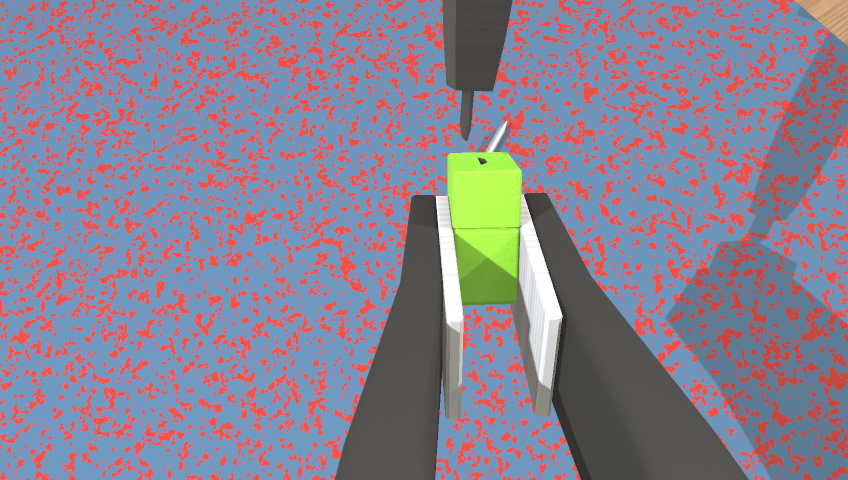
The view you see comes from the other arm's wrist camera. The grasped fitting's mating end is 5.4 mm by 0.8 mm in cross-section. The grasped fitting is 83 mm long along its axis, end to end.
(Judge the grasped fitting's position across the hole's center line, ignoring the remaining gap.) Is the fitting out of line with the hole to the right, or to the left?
left
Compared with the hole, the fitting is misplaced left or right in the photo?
Left
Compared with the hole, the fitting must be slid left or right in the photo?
Right
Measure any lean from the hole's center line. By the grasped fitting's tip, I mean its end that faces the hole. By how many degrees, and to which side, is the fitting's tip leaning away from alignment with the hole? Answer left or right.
4 degrees, left
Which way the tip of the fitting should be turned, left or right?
It should be turned to the right.
